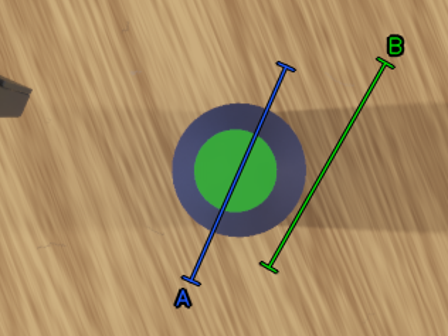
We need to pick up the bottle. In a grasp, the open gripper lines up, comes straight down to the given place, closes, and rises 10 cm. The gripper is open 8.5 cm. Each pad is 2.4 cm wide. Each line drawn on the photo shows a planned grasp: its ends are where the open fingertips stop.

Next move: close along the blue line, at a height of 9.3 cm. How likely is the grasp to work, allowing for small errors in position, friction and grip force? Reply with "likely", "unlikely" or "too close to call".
likely
